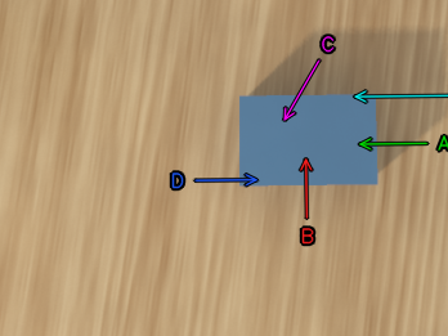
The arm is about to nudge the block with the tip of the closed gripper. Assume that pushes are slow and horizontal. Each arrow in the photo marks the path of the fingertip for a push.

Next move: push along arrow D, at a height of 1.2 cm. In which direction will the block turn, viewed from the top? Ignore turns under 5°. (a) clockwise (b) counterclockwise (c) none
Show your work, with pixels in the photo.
The push goes from (195, 180) to (256, 179).
In the photo, it goes mostly right.
The center of mass is at (306, 140).
The push's line passes below the center of mass.
Pushing right, below the center of mass, turns it counterclockwise.
Answer: b
